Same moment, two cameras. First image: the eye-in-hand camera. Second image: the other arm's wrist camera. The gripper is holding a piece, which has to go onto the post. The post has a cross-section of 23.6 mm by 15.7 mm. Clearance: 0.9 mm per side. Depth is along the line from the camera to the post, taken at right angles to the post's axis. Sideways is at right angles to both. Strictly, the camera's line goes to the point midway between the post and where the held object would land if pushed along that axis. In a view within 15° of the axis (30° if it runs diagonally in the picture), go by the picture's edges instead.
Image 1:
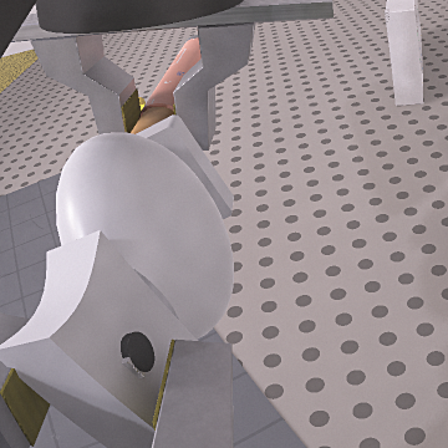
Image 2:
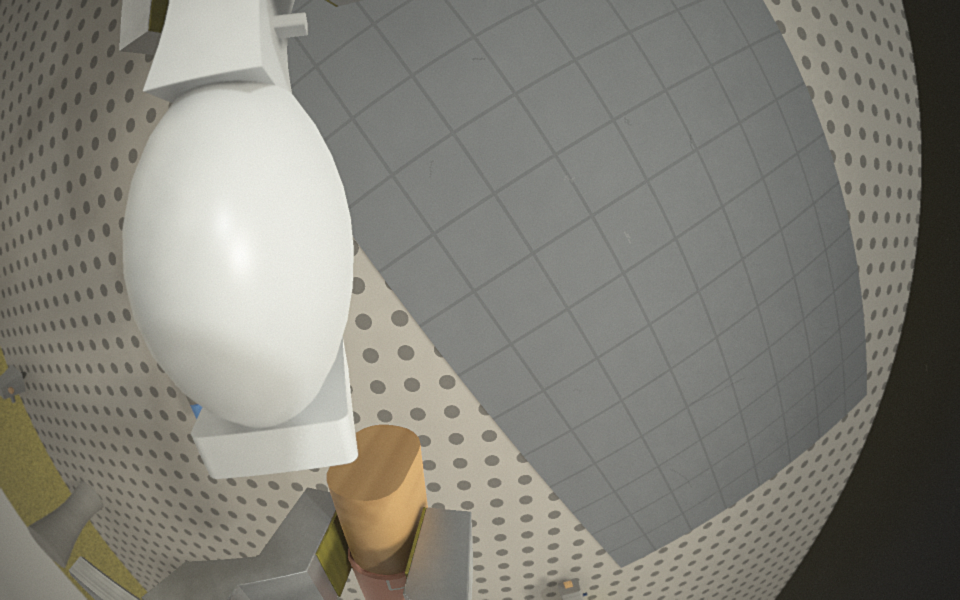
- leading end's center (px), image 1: [172, 174]
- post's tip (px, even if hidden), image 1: [144, 170]
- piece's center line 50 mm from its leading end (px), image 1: [132, 292]
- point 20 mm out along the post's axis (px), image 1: [127, 204]
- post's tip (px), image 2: [374, 458]
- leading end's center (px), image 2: [287, 415]
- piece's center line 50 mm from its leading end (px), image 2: [238, 126]
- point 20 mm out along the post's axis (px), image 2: [359, 373]
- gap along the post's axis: 13.1 mm
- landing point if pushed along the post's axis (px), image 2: [303, 468]
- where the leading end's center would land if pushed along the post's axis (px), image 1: [180, 152]

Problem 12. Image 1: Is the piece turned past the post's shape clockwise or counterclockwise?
counterclockwise

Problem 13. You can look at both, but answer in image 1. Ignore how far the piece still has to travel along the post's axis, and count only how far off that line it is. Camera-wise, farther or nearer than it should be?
Nearer

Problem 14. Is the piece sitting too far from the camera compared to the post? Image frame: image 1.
No

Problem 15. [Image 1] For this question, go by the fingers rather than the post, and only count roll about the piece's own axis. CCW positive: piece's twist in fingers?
+30°

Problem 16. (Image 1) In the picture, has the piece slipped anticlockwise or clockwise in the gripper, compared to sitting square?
anticlockwise

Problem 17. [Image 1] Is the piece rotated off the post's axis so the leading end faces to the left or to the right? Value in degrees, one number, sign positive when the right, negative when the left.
-1

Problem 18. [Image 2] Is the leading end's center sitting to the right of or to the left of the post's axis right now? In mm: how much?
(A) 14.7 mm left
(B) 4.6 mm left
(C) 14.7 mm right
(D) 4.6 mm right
A

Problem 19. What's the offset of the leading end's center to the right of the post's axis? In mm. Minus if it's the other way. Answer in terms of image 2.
-14.7
